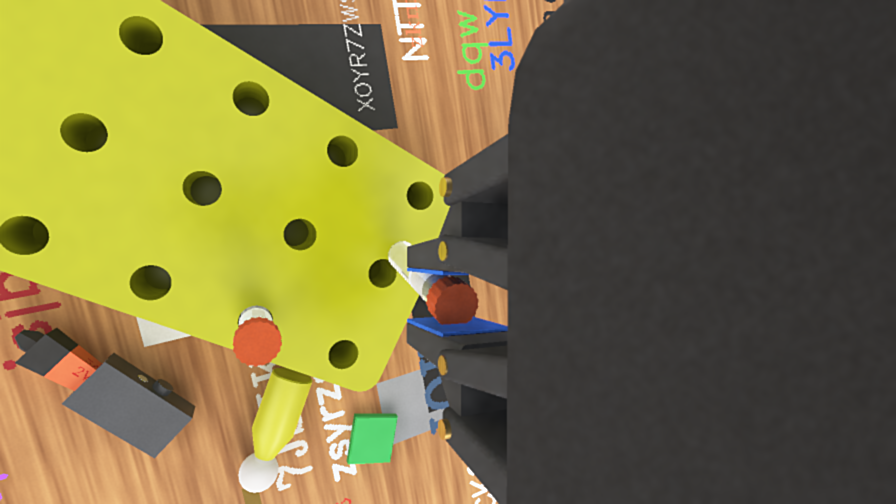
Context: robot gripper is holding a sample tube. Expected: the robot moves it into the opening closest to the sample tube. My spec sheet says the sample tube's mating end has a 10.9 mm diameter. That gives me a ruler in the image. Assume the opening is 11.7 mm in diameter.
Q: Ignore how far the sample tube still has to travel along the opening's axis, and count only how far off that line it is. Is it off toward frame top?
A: Yes
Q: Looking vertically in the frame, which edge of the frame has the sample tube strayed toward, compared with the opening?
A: The top edge
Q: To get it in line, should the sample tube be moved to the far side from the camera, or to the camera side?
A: To the camera side, 2.1 mm.
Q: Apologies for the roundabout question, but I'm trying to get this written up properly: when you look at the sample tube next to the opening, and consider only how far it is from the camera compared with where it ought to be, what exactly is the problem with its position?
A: It's too far from the camera
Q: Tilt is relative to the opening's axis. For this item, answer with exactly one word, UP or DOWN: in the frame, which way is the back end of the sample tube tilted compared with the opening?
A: DOWN
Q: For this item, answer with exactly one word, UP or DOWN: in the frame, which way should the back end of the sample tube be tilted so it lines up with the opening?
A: UP
